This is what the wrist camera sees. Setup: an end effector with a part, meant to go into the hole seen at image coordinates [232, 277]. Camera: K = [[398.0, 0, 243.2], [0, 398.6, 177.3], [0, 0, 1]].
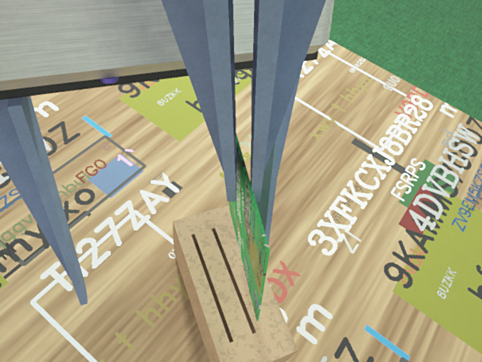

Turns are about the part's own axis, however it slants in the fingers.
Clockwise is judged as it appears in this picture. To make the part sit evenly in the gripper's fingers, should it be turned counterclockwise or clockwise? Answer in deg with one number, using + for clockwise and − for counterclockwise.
13
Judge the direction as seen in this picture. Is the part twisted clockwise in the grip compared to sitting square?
no
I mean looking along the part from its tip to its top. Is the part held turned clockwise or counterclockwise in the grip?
clockwise
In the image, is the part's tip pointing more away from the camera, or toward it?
away
